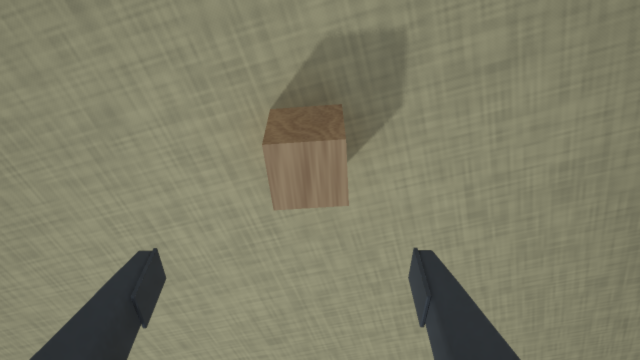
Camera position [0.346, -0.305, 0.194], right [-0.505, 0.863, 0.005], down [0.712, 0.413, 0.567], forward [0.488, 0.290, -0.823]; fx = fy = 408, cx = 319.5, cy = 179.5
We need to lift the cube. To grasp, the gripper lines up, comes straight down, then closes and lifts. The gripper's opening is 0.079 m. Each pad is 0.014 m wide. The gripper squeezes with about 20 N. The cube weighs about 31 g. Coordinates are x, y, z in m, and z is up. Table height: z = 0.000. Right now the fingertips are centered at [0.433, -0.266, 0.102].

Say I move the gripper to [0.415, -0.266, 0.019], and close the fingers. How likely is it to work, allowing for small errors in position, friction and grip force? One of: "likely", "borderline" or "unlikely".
unlikely
